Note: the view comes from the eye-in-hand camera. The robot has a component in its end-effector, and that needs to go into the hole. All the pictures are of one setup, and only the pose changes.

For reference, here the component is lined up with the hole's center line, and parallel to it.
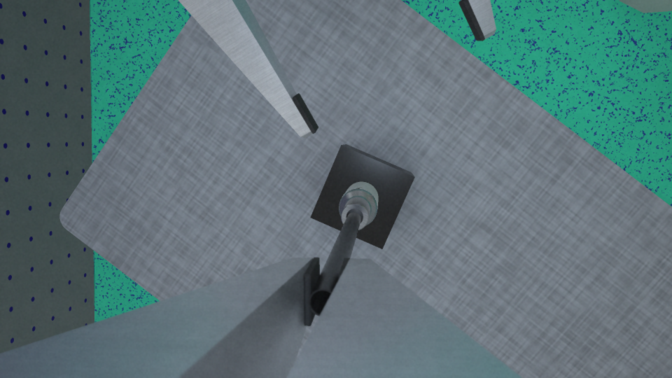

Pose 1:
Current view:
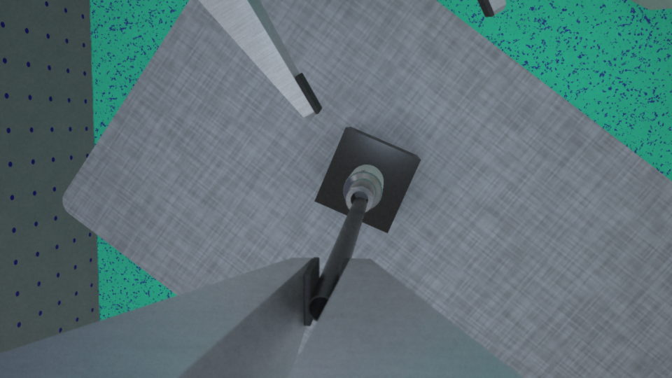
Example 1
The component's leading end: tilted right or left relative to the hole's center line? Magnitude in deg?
Right, 1°
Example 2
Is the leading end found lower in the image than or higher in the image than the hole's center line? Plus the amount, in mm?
Lower, 2 mm
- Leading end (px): (360, 204)
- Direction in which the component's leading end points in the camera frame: [0.11, -0.18, 0.98]

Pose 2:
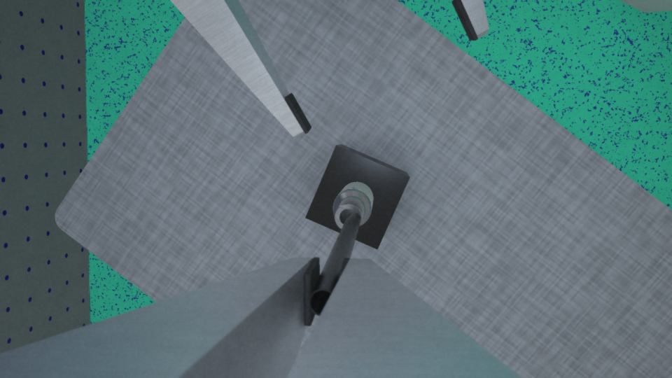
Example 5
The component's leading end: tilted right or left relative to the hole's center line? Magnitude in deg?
0°
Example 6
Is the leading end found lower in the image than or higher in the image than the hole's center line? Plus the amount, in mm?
0 mm
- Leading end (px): (353, 219)
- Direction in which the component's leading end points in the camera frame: [0.09, -0.11, 0.99]

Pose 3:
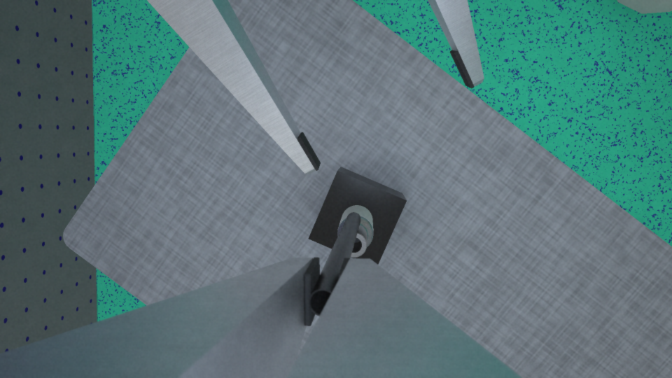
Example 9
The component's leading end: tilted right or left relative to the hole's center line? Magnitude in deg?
Right, 2°
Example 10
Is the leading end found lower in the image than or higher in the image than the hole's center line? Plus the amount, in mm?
Higher, 20 mm
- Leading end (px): (353, 219)
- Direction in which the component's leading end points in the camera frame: [0.09, -0.11, 0.99]

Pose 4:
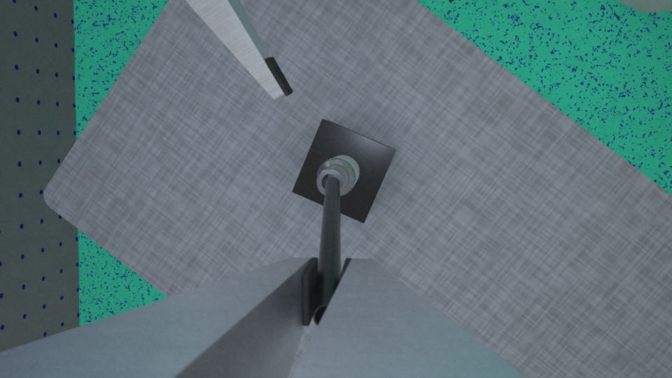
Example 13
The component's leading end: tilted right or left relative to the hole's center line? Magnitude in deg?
Left, 5°
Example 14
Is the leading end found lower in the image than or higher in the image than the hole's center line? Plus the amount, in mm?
0 mm
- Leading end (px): (332, 183)
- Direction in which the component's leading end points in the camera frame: [0.00, -0.27, 0.96]
